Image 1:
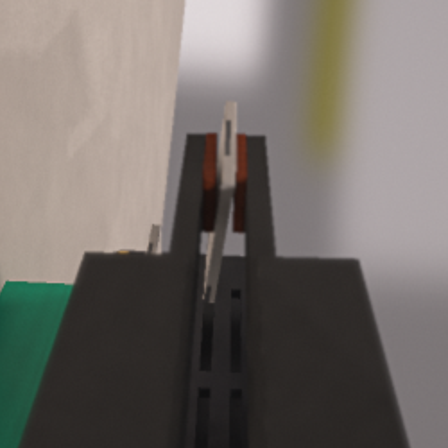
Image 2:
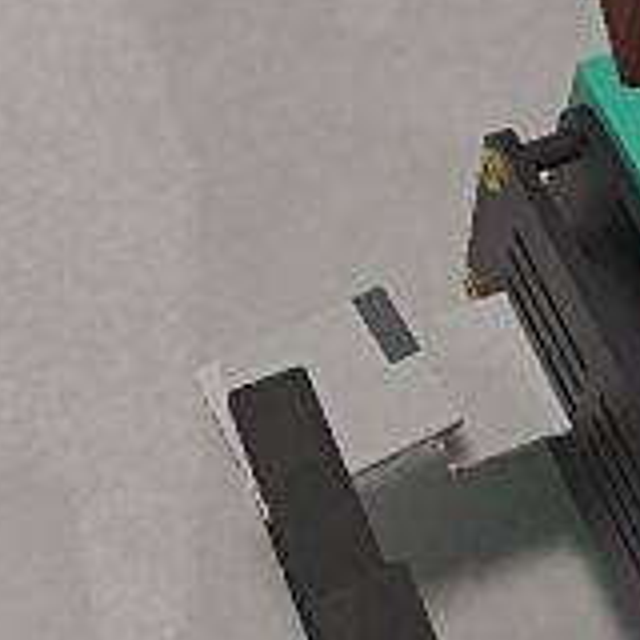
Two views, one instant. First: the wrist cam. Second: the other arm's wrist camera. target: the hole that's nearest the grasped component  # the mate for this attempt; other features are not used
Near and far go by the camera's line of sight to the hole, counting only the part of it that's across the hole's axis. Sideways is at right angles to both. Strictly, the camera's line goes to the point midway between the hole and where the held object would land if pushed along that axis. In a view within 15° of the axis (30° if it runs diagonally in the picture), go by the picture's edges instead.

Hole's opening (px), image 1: [207, 326]
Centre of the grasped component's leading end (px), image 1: [211, 256]
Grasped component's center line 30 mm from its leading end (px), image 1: [228, 146]
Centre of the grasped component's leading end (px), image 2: [421, 352]
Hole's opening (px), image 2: [544, 320]
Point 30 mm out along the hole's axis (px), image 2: [359, 386]
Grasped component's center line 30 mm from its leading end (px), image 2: [241, 438]
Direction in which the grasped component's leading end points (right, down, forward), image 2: [0.88, -0.30, 0.37]
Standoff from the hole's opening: 19 mm
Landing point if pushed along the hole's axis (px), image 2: [539, 311]
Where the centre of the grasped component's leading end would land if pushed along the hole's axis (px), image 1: [207, 320]

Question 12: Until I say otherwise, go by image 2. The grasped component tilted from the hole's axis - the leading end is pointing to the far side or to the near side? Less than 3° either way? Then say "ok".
Far side

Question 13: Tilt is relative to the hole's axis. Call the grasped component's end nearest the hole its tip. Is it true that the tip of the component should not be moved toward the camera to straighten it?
No

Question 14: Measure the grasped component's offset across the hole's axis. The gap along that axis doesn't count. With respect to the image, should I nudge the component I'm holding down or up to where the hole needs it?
down

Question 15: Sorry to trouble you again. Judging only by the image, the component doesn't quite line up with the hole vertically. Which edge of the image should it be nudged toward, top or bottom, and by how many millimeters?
Bottom, 2 mm

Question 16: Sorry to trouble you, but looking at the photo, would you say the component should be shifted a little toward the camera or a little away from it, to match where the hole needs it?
toward

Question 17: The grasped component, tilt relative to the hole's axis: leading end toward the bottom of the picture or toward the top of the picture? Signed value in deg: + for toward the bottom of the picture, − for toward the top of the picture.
-5.5

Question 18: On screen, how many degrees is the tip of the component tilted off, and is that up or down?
5.5°, up

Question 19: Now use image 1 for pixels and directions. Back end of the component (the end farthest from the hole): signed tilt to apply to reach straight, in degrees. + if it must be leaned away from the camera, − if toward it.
7.6°

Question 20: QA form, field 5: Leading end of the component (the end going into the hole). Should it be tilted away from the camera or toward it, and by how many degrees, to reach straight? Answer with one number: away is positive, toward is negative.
-7.6°
